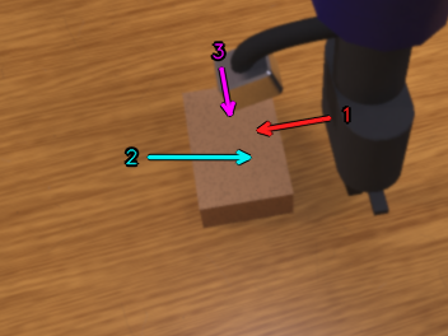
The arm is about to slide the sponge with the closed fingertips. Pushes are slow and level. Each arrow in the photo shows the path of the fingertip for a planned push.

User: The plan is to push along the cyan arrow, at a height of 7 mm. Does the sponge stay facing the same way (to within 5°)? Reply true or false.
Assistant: true
